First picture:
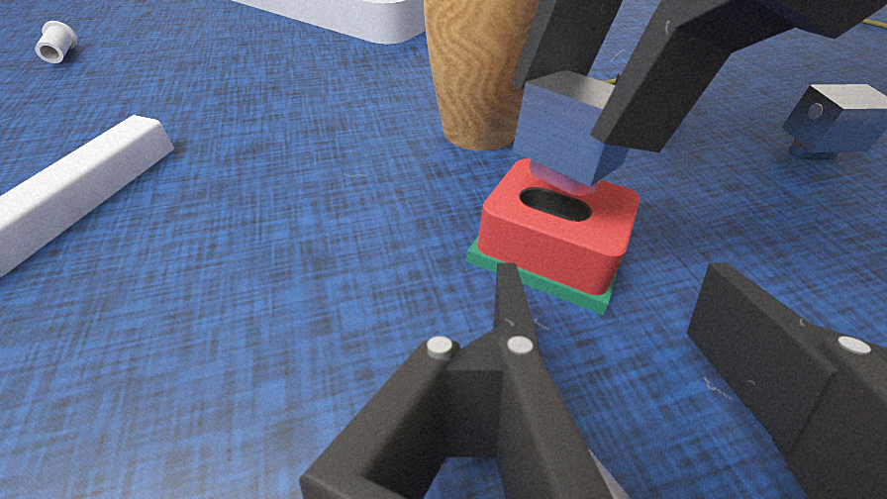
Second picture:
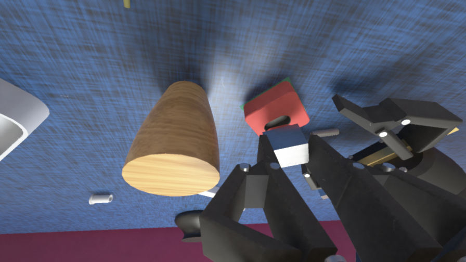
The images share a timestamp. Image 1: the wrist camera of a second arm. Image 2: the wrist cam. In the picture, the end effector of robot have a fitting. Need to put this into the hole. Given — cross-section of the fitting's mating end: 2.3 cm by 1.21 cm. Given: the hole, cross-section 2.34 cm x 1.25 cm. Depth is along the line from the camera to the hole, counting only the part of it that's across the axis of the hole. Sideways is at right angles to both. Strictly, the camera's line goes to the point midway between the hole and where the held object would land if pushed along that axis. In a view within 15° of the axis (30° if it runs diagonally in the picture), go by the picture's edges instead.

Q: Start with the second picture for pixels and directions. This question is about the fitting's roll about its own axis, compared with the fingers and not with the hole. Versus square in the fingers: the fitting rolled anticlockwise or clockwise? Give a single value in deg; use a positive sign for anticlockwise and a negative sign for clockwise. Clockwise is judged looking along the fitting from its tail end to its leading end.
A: 20
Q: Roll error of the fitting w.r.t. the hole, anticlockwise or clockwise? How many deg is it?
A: Clockwise, 17 degrees
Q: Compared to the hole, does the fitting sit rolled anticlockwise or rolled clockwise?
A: Clockwise
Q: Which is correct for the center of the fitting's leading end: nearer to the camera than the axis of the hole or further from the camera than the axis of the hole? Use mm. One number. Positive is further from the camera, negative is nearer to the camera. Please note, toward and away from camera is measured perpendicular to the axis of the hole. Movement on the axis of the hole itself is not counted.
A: -0.7
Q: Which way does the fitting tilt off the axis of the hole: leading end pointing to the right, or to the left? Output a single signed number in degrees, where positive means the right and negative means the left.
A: 1
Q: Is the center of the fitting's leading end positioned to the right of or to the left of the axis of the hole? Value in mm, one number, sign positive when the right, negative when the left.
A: -0.4
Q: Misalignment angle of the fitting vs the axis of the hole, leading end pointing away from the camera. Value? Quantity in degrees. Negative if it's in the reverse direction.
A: 3
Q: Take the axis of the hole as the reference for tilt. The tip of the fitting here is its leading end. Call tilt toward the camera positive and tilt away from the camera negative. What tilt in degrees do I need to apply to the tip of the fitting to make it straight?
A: +3°
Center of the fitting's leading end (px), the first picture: [561, 179]
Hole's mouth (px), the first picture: [554, 203]
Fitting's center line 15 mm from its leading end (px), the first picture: [574, 134]
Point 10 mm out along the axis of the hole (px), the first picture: [562, 177]
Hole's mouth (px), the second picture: [277, 124]
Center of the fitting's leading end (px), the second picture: [279, 131]
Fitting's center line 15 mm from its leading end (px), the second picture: [283, 143]
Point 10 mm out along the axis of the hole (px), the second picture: [280, 132]
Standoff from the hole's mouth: 9.0 mm
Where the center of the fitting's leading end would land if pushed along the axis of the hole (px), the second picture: [276, 124]
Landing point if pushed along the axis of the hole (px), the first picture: [554, 202]
